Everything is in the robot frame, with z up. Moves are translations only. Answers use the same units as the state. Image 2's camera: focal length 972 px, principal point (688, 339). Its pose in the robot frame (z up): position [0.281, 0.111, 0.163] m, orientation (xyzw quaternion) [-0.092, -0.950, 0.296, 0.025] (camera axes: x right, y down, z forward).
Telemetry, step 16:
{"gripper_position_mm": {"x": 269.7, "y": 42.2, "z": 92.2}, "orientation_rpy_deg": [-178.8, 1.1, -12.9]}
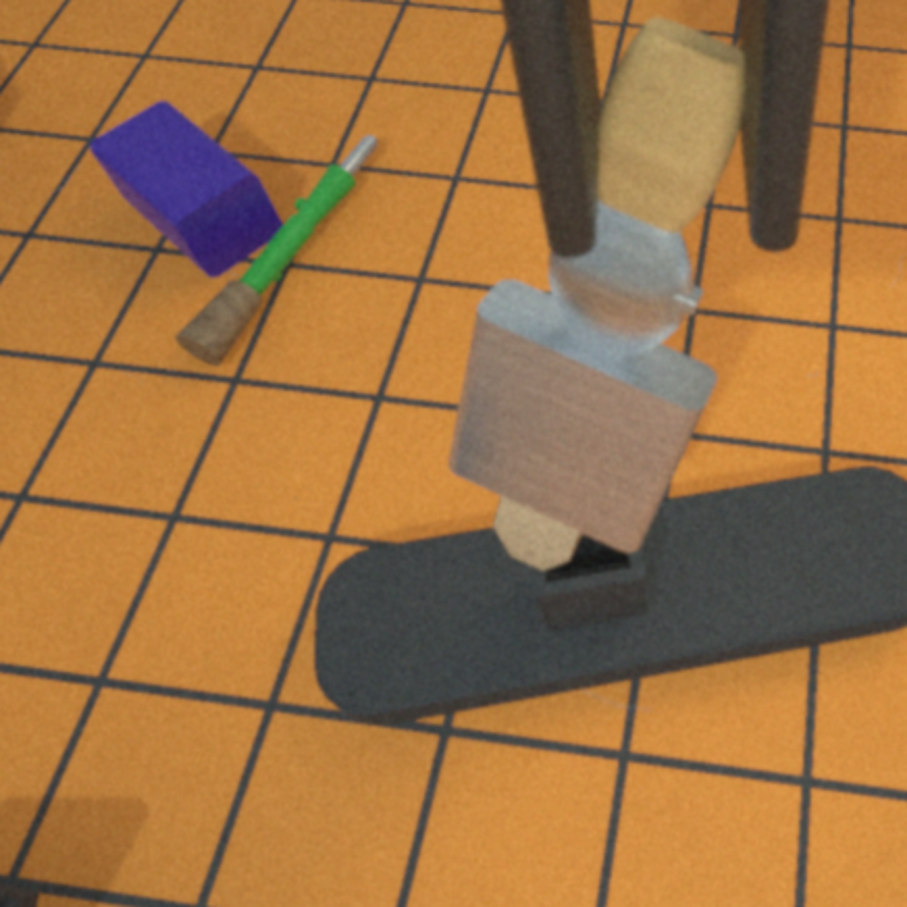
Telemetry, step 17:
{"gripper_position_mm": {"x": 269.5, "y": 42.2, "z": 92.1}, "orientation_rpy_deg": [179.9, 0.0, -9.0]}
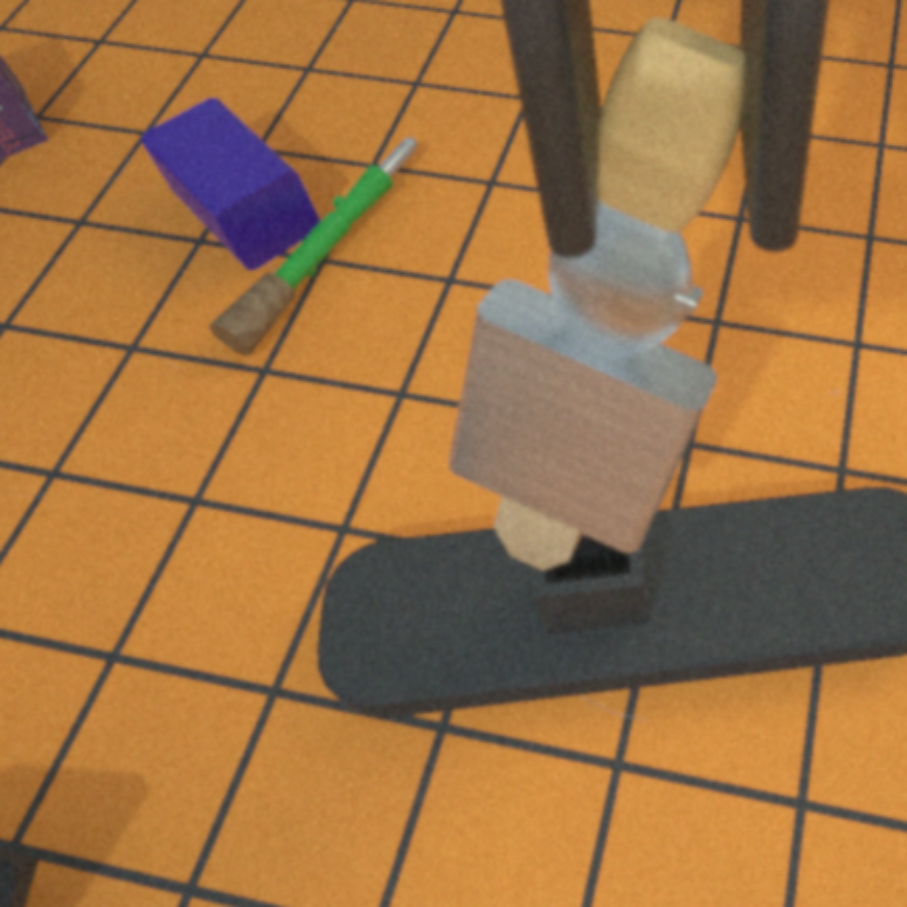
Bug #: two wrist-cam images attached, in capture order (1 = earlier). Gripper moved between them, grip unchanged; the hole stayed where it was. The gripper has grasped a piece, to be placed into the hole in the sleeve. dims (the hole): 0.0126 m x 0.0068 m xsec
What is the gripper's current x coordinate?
269.5
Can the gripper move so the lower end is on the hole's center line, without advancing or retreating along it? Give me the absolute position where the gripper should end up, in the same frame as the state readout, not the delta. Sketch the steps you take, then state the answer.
Now at {"x": 269.5, "y": 42.2, "z": 92.1}
Move by {"x": -7.9, "y": 0.2, "z": 0.0}
x: 269.5 - 7.9 = 261.6
y: 42.2 + 0.2 = 42.4
z: 92.1 + 0.0 = 92.1
Final answer: {"x": 261.6, "y": 42.4, "z": 92.1}
